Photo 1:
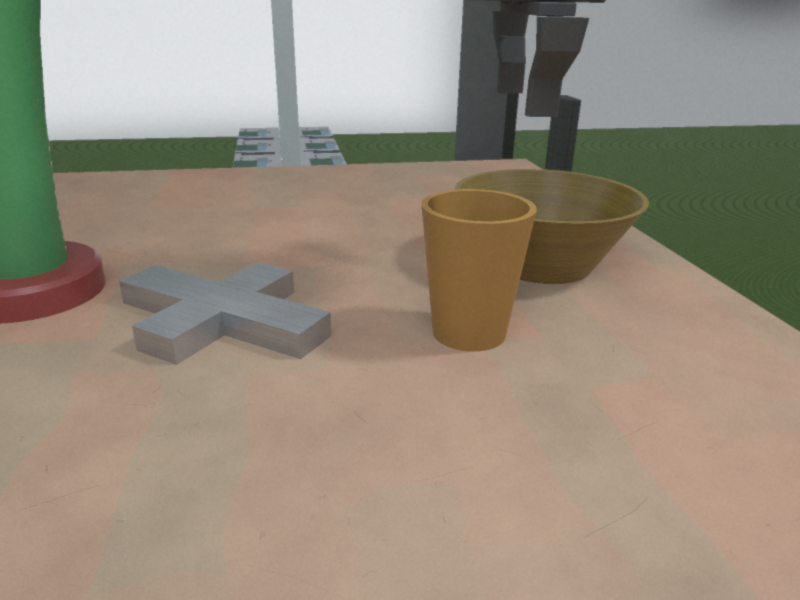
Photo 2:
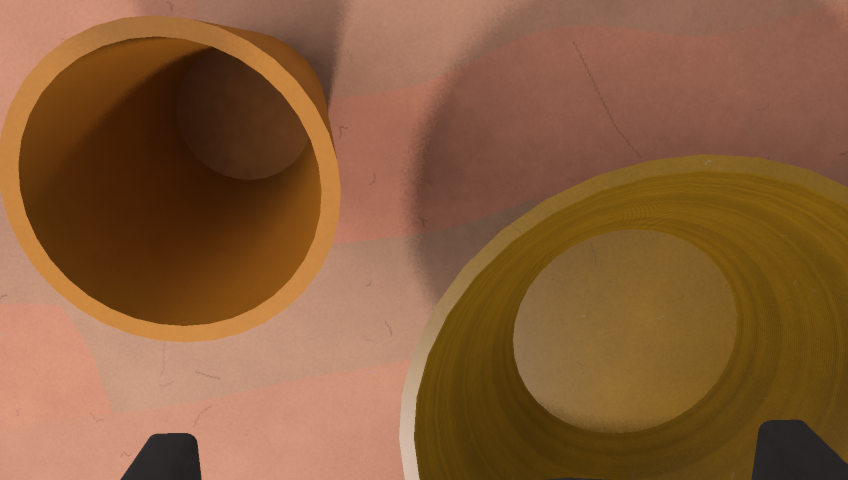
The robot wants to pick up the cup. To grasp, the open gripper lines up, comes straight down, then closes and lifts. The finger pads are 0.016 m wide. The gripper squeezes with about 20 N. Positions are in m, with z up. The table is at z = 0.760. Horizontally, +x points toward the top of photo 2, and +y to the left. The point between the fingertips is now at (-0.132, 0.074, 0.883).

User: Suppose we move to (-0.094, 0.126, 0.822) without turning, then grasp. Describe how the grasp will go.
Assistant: It's held firmly, and lifts cleanly.

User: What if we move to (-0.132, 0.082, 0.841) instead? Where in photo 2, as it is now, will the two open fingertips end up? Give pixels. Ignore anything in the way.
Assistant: (210, 347) and (622, 339)
